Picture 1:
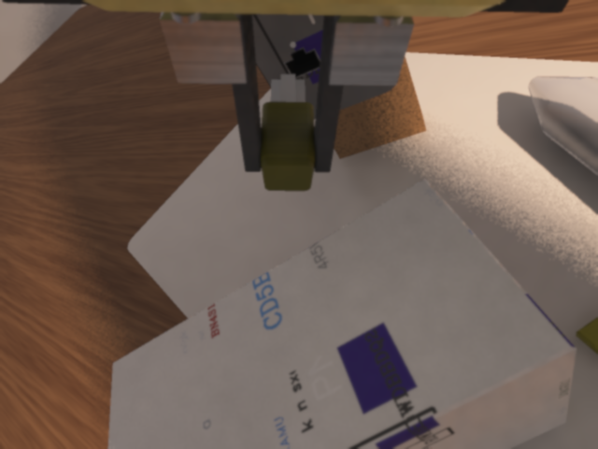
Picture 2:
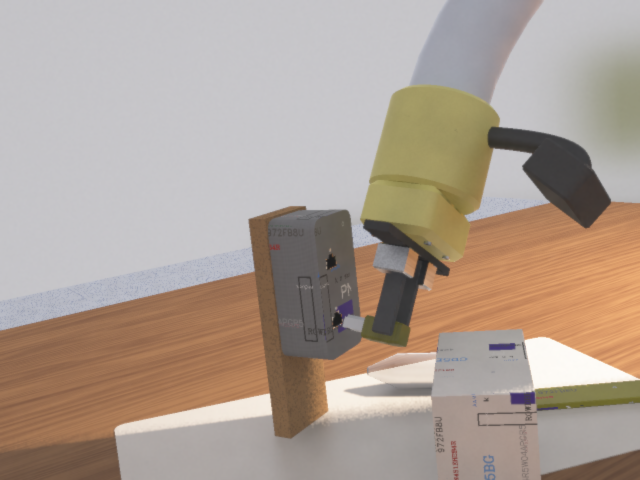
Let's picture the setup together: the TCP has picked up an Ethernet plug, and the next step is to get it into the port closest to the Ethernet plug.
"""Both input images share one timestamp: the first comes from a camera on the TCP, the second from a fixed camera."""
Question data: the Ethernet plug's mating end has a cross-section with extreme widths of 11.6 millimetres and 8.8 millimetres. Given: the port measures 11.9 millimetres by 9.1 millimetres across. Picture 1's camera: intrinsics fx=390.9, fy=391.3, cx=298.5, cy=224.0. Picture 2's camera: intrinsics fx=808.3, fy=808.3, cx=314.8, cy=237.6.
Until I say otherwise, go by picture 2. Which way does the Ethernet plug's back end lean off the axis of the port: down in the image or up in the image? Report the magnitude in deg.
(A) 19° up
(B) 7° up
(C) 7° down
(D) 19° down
C

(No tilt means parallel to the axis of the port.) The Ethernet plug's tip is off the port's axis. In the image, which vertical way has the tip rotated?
Up

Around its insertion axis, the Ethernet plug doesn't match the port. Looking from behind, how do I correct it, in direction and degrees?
Counter-clockwise by 28°

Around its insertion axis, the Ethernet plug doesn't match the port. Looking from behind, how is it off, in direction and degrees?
Clockwise by 28°

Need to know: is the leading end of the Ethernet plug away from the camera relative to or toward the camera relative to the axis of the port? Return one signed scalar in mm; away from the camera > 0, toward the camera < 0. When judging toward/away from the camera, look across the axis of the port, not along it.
-5.4

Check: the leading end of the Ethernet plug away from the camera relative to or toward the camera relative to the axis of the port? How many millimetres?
5.4 mm toward

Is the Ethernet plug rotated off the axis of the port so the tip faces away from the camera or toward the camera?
Toward

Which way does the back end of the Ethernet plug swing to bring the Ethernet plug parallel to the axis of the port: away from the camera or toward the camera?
Toward

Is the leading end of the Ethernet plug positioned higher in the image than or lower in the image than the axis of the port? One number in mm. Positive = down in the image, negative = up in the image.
1.4
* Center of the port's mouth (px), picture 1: (303, 64)
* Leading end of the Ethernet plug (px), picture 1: (288, 86)
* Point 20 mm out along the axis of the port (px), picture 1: (301, 97)
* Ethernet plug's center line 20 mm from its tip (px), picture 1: (287, 128)
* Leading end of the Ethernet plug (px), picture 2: (347, 323)
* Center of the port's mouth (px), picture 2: (337, 320)
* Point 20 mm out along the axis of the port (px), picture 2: (363, 322)
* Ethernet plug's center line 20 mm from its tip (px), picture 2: (374, 329)
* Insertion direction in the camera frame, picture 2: [-0.84, 0.00, 0.54]
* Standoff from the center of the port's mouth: 10.9 mm
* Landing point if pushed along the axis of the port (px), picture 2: (332, 322)
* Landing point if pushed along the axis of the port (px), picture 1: (289, 69)
